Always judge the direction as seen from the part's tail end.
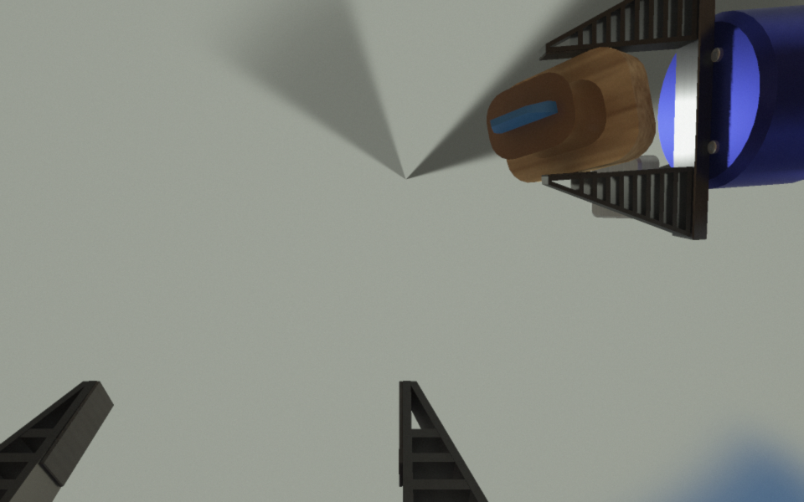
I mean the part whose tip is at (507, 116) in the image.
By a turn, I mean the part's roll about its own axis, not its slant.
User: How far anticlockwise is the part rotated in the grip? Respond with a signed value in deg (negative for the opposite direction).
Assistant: -10
